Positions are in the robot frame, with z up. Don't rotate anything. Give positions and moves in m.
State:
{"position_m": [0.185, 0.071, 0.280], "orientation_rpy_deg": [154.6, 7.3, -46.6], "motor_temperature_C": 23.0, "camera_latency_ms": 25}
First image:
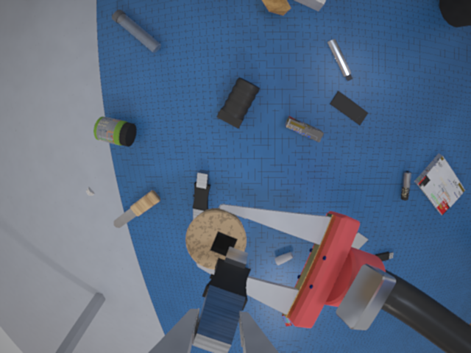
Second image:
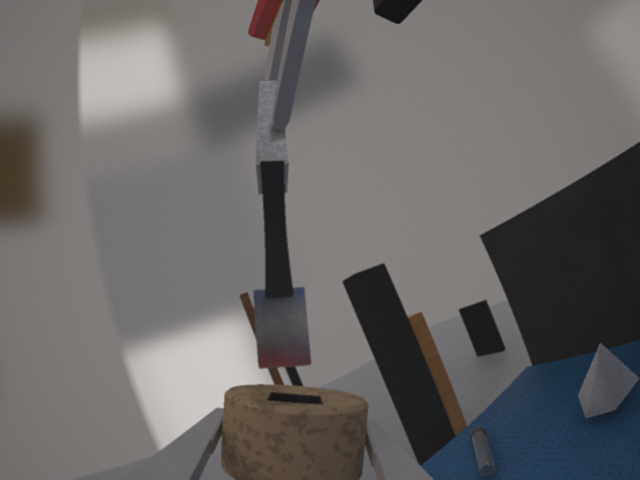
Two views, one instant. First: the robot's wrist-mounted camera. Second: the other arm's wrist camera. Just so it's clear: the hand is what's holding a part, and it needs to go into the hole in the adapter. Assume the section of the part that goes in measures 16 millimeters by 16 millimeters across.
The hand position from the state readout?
[0.185, 0.071, 0.280]
